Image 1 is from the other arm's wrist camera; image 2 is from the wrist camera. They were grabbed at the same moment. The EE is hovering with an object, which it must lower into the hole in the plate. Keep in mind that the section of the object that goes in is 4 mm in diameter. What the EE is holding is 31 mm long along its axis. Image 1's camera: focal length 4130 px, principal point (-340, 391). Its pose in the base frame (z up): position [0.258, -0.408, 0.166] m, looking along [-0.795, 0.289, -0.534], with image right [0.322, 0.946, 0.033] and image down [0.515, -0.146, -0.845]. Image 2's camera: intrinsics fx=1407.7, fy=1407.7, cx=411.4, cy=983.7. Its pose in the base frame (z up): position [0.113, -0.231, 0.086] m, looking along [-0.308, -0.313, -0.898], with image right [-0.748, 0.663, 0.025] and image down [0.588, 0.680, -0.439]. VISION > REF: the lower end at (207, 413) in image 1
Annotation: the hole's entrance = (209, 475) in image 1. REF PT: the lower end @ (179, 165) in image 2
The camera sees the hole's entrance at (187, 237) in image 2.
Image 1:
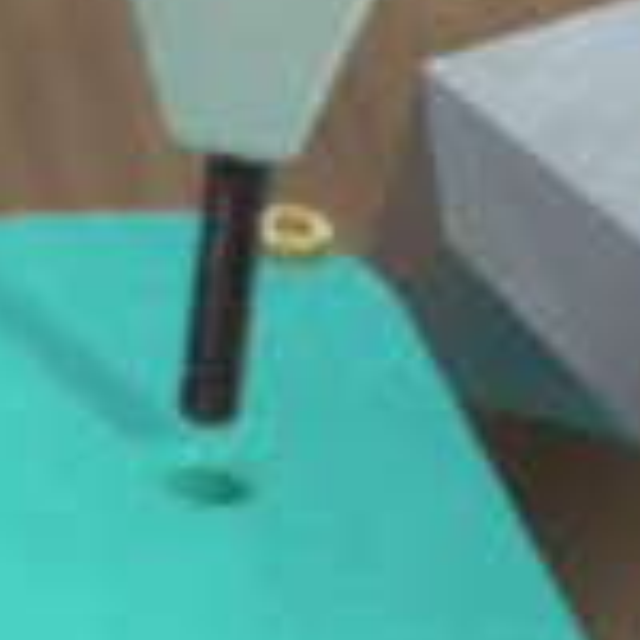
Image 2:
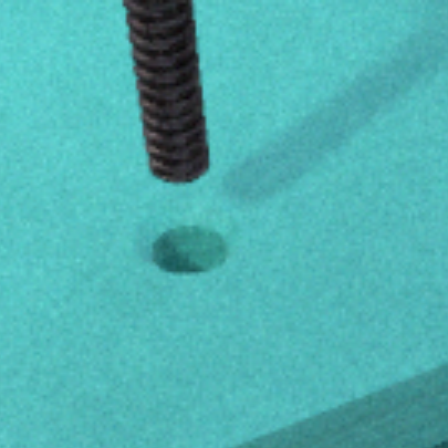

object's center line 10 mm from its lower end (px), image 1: (224, 273)
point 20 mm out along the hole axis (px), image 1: (244, 195)
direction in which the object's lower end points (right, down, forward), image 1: [-0.03, 0.84, 0.53]
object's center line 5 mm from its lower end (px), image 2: (168, 83)
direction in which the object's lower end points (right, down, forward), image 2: [-0.03, 0.44, 0.90]
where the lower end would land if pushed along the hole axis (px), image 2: (187, 231)
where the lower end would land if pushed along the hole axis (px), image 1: (200, 473)
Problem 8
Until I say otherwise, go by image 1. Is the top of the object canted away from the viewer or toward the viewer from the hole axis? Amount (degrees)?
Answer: 0.0°
